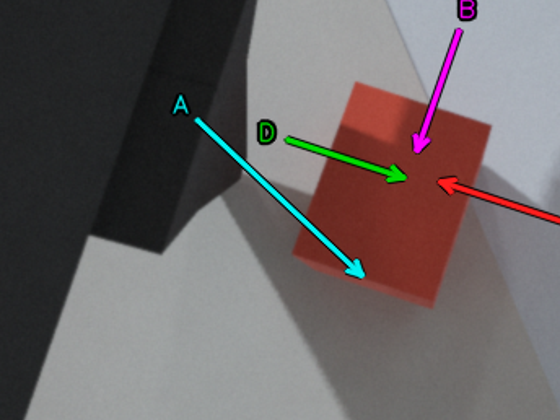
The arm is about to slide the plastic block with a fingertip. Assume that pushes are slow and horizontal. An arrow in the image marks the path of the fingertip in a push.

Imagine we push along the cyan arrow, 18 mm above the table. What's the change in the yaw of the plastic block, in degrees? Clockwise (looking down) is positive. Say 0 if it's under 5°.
-42
